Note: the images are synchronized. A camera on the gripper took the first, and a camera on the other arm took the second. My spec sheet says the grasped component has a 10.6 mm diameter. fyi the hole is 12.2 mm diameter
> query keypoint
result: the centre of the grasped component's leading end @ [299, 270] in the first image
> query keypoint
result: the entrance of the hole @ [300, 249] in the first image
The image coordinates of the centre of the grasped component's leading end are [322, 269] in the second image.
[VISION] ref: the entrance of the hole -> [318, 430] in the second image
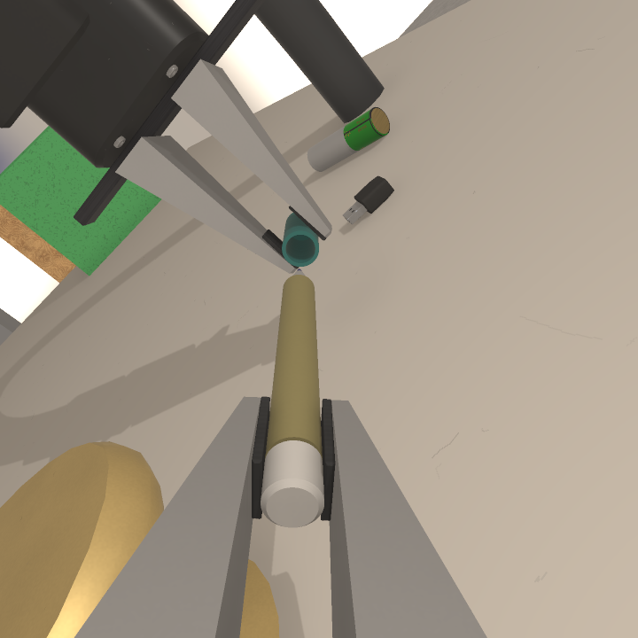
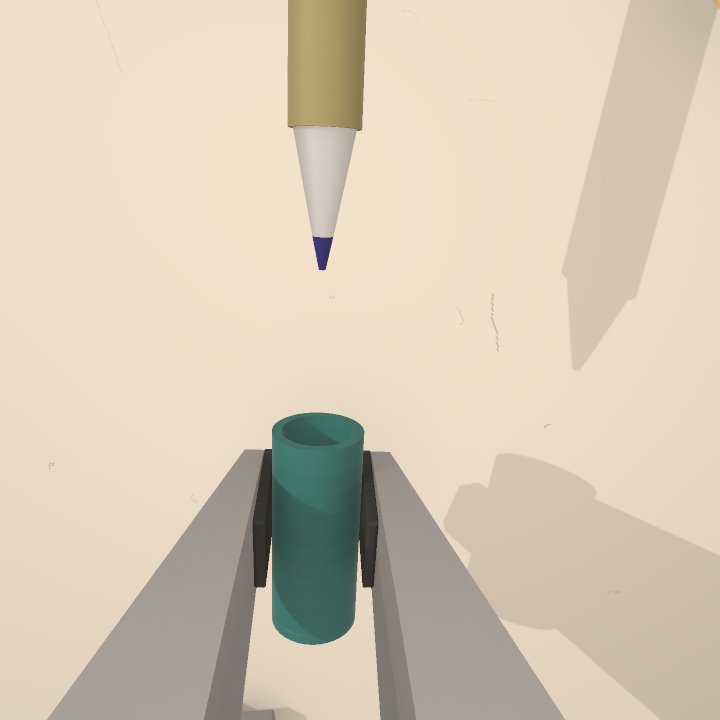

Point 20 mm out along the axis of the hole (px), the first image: [299, 264]
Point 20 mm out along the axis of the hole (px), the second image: [321, 312]
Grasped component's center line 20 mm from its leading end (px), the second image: [325, 129]
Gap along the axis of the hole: 27 mm
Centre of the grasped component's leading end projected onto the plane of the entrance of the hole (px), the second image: [318, 430]
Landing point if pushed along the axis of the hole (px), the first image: [300, 248]
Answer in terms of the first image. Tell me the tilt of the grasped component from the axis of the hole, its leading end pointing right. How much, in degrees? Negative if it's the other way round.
0
